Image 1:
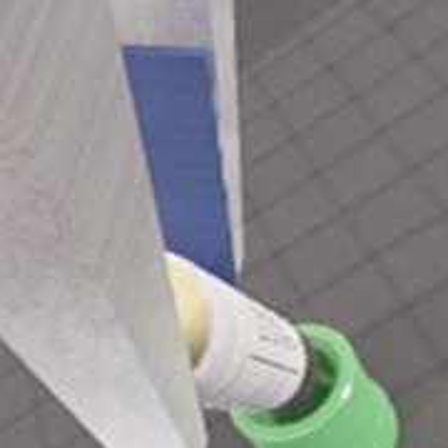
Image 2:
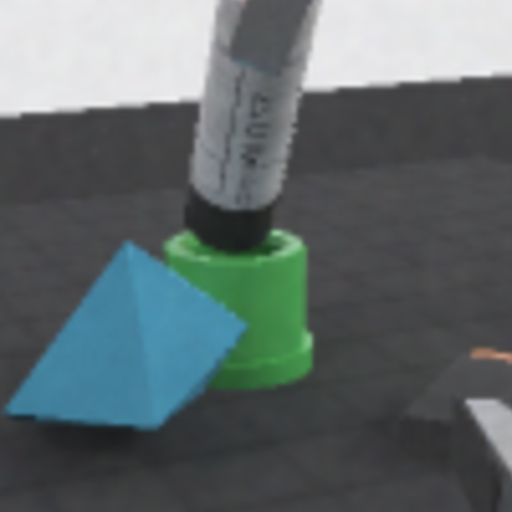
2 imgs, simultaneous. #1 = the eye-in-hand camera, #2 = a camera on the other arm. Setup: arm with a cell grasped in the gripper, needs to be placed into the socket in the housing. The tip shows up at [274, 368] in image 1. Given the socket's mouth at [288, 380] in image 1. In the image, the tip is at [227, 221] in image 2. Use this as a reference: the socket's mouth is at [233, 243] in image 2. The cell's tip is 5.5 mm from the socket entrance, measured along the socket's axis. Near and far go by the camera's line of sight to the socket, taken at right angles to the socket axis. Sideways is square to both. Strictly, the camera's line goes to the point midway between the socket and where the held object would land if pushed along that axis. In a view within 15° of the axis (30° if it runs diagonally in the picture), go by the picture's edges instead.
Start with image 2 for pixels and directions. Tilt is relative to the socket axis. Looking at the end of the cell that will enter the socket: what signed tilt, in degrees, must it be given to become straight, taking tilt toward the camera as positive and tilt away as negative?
32°

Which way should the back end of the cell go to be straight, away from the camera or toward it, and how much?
Away from the camera, 32 degrees.

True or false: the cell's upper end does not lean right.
false

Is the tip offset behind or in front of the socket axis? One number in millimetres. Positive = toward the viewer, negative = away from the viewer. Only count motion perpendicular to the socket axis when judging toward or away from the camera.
0.0

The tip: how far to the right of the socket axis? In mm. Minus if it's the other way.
-1.3
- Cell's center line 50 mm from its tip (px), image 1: [197, 343]
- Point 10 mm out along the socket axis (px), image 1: [271, 355]
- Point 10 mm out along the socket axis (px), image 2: [233, 202]
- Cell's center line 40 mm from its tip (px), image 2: [251, 92]
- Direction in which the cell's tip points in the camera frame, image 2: [-0.09, 0.76, 0.65]
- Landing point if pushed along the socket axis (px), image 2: [228, 243]
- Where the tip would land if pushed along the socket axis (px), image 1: [283, 381]

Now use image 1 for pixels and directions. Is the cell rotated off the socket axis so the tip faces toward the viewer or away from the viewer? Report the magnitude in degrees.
Away, 32°

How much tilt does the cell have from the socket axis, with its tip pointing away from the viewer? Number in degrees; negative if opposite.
32
